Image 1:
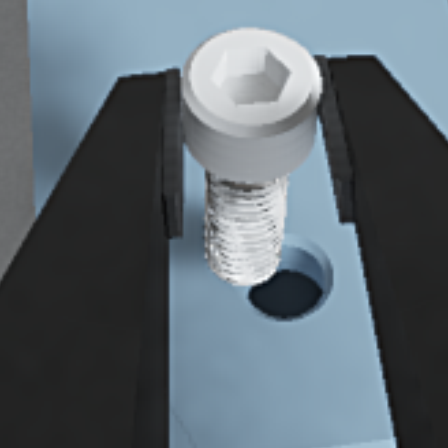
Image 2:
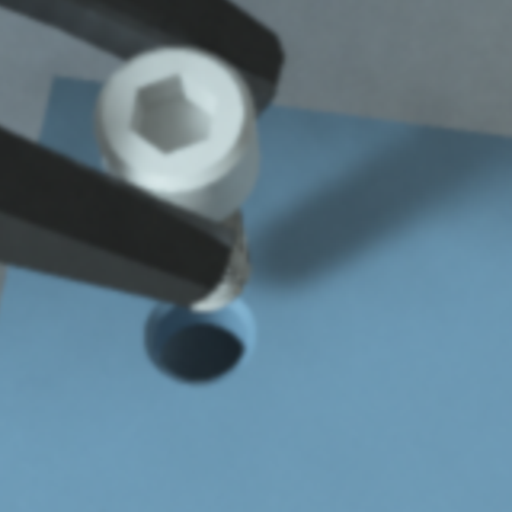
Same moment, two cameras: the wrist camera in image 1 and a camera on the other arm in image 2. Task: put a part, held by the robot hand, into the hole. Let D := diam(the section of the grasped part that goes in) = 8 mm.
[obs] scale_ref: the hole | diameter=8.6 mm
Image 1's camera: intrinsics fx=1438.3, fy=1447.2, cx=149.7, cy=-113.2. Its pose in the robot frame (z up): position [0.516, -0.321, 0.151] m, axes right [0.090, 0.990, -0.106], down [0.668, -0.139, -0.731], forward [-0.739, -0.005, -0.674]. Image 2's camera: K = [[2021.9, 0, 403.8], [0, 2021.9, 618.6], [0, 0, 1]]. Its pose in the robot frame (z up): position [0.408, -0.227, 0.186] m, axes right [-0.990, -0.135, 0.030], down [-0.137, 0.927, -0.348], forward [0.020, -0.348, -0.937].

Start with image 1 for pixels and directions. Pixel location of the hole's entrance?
(283, 276)
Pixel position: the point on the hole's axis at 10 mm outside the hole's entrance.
(279, 220)
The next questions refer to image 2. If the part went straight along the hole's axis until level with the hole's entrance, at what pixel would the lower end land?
(210, 298)
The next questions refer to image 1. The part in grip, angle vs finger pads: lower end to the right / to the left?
Left
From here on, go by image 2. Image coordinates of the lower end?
(207, 271)
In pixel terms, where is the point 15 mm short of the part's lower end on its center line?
(190, 193)
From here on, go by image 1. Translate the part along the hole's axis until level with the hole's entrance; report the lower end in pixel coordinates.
(245, 278)
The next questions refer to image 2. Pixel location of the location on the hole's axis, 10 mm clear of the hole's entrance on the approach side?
(192, 280)
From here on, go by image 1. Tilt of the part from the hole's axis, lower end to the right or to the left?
Left
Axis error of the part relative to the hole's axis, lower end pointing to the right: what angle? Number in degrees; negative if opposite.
-5
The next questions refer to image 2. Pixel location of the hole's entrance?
(199, 335)
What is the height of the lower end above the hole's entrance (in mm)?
4.7 mm
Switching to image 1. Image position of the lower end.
(242, 252)
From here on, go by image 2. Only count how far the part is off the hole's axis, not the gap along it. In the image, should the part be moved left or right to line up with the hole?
Left
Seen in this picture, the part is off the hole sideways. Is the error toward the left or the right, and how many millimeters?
Toward the right, 1.4 mm
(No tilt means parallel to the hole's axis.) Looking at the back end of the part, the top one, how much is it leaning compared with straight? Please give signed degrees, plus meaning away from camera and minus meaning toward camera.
-5°
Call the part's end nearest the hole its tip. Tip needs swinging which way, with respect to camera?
Toward the camera.
